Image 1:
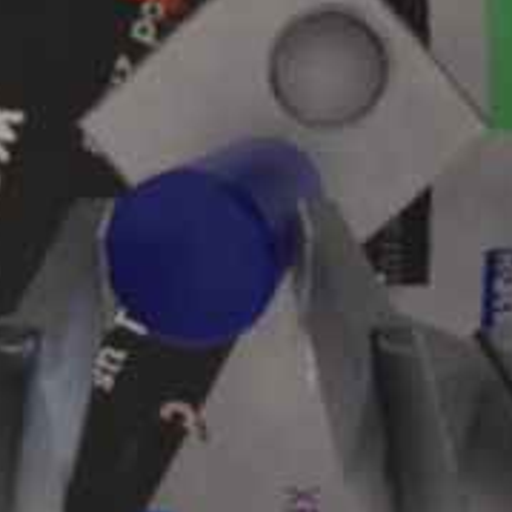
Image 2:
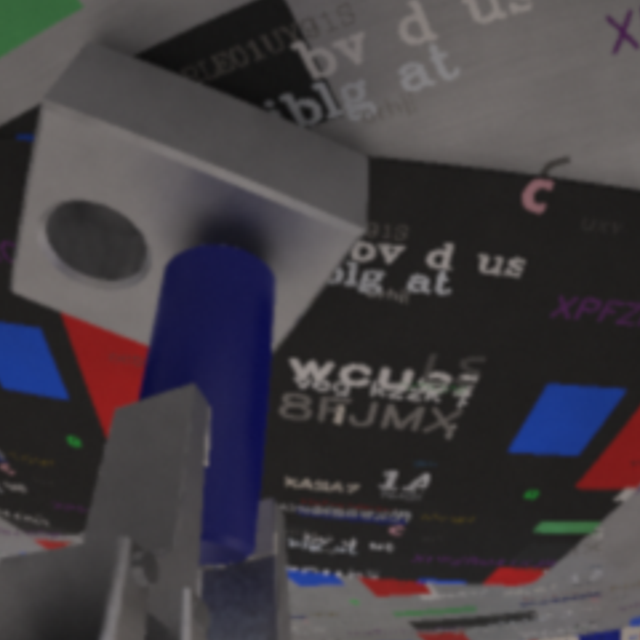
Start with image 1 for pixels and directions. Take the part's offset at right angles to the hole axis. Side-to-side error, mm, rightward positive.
-17 mm
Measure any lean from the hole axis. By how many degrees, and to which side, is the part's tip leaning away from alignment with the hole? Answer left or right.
8 degrees, right
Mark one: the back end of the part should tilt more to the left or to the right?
right
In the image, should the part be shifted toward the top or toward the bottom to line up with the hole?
Toward the top
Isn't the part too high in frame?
No
